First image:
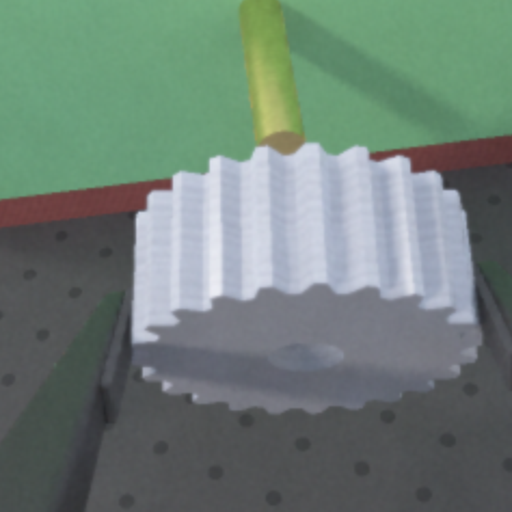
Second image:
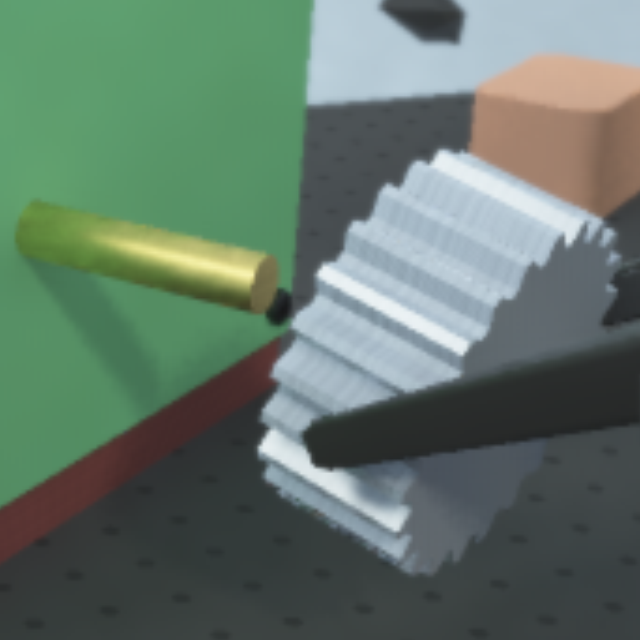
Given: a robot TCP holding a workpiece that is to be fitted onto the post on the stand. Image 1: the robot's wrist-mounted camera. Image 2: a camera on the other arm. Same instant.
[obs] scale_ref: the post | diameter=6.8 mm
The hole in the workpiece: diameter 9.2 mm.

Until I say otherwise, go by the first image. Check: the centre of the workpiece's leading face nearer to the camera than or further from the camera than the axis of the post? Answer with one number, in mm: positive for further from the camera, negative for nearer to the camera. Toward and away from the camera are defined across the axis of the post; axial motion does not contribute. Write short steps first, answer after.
The first image: leading end at (299, 230), post at (281, 149)
The second image: leading end at (375, 325), post at (264, 284)
Let g be the gap along the axis, d the offset away from the first image's camera, and s the offset to the right in the first image
s ≈ 0.7 mm
In the first image it looks 10.7 mm out along the axis: 0.71 g + 0.71 d = 10.7
In the second image it looks 1.5 mm across the axis (down is positive): 0.91 d - 0.41 s = 1.5
Solving: g = 13.1 mm, d = 2.0 mm
Answer: 2.0
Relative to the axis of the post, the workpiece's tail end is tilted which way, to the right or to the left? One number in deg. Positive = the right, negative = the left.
-6
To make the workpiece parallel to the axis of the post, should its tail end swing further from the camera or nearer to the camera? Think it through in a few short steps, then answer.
If it were straight, the workpiece would be seen about 49° from end-on
It's seen about 62° from end-on
Its tail end leans 62 - 49 = 13° further from the camera, so its leading end points nearer to the camera
Answer: Nearer
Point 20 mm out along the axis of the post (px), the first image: (299, 262)
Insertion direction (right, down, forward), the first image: [-0.10, -0.71, 0.70]
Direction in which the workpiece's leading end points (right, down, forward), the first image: [-0.02, -0.85, 0.52]
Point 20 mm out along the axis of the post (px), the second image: (432, 325)
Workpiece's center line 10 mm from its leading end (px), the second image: (453, 368)
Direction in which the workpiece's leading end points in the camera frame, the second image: [-0.75, -0.43, 0.51]
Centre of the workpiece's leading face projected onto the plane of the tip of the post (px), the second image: (266, 298)
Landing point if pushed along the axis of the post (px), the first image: (288, 158)
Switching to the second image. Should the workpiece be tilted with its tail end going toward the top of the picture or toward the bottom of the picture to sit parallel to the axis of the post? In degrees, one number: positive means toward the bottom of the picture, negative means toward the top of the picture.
-14
